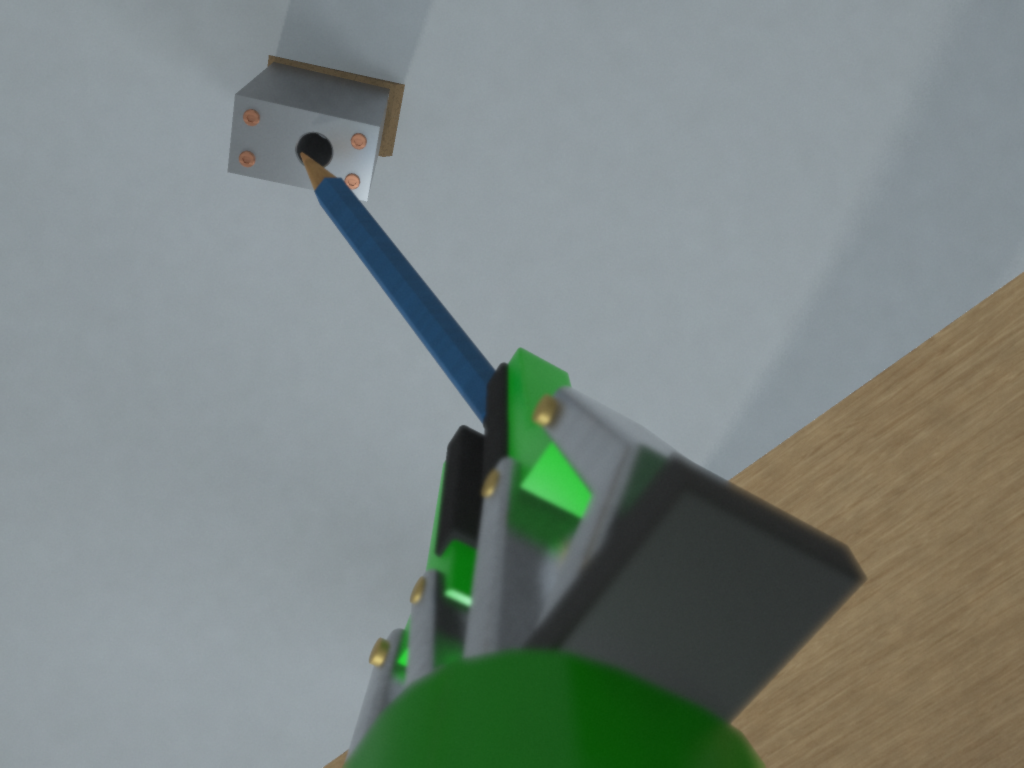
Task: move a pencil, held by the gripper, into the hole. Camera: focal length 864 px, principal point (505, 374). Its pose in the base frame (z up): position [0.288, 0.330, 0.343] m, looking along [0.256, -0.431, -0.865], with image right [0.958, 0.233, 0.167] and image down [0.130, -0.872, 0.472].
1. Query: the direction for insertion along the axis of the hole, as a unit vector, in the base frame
[0.10, 0.00, -1.00]

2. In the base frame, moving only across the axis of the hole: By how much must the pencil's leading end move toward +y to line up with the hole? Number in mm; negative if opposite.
-1

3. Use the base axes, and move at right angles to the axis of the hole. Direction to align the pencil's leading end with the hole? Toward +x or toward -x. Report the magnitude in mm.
3 mm +x

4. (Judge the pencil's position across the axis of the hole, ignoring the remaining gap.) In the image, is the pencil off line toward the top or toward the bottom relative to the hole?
Toward the top

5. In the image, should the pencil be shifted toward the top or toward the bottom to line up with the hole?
Toward the bottom

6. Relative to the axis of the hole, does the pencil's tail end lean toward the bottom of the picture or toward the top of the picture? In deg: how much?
16 degrees down

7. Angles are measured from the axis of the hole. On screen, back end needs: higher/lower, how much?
Higher, 16°

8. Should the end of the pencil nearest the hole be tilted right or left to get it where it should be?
right

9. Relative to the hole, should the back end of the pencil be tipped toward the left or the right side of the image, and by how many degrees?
Toward the left side, 26 degrees

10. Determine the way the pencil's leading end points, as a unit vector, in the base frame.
[-0.41, 0.17, -0.89]

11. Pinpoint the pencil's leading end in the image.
(301, 153)

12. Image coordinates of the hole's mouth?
(314, 150)

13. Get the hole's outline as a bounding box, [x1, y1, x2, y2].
[296, 133, 331, 168]

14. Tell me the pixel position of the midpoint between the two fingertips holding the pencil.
(504, 420)

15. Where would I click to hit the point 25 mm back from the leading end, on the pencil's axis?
(334, 196)

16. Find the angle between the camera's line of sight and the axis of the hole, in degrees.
15

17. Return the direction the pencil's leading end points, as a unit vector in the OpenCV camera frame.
[-0.51, -0.63, 0.59]

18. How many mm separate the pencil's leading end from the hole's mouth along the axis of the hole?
Unclear from nearly end-on: probably 1 to 30 mm. A side view would help.
